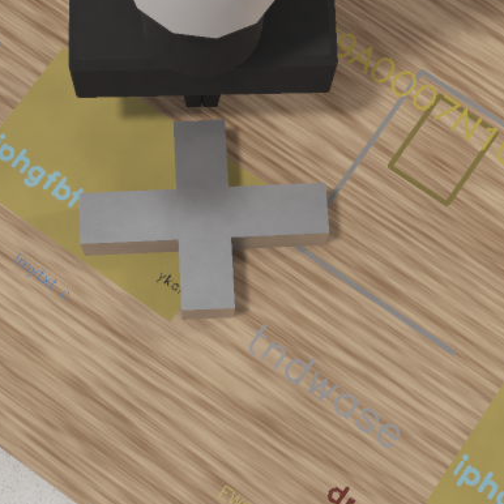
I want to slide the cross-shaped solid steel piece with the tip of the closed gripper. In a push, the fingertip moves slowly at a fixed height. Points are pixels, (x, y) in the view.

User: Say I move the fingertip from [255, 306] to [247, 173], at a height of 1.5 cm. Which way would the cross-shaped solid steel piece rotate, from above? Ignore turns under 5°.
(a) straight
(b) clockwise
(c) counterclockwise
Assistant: c
